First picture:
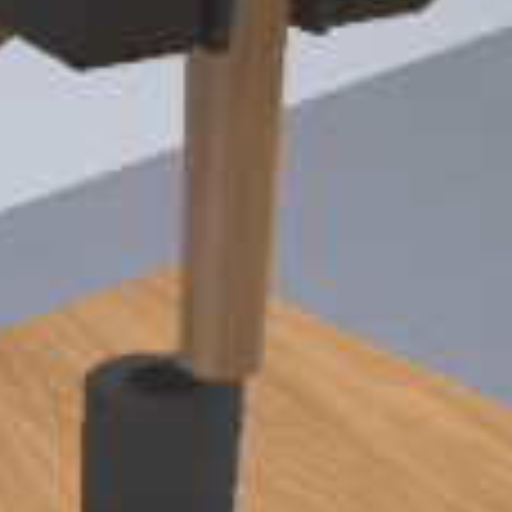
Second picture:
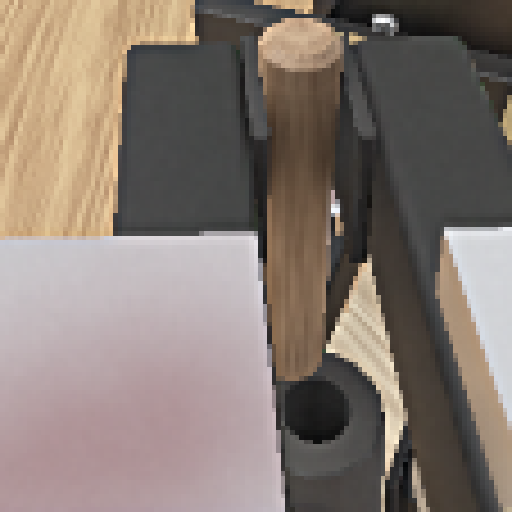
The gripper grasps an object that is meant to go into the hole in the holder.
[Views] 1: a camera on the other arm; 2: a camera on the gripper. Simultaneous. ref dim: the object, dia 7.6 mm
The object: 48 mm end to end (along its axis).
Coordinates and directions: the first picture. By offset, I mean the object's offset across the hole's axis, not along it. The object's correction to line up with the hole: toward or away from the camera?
Away

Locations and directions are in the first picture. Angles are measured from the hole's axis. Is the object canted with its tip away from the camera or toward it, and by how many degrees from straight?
Tip away from the camera, 5°

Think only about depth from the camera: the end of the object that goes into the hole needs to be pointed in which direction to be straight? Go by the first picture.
Toward the camera

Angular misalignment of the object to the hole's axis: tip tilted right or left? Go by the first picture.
Right

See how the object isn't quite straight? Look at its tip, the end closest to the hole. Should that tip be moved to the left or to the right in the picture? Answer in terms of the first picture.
Left
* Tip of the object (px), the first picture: (220, 369)
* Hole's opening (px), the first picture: (163, 379)
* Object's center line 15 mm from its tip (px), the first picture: (227, 207)
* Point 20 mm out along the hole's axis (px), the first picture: (175, 164)
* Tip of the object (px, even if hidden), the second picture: (289, 356)
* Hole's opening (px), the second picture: (315, 409)
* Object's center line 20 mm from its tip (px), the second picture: (293, 240)
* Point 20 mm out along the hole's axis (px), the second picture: (309, 306)
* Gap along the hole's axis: 2.5 mm
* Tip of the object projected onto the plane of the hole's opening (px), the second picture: (290, 368)
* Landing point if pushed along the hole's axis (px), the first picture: (218, 395)

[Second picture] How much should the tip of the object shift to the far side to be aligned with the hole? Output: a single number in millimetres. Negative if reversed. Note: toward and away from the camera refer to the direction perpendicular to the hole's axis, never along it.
-5.3
